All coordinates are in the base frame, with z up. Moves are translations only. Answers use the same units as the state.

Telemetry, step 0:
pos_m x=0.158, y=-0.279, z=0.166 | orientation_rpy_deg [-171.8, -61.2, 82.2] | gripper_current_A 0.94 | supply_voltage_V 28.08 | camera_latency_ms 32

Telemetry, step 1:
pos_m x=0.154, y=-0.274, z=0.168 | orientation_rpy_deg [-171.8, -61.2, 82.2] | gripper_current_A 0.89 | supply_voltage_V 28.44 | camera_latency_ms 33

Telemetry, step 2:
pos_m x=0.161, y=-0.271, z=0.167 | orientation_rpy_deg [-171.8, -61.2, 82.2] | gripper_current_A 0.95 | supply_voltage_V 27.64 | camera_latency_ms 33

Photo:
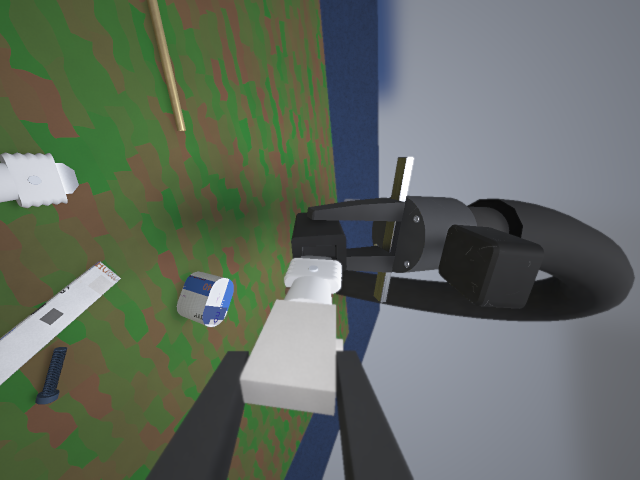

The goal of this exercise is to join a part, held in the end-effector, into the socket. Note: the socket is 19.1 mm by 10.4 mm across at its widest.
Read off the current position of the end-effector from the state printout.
x=0.161, y=-0.271, z=0.167
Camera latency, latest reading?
33 ms
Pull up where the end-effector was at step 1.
x=0.154, y=-0.274, z=0.168
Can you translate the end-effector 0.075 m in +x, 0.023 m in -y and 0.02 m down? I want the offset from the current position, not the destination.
x=0.075, y=-0.023, z=-0.020
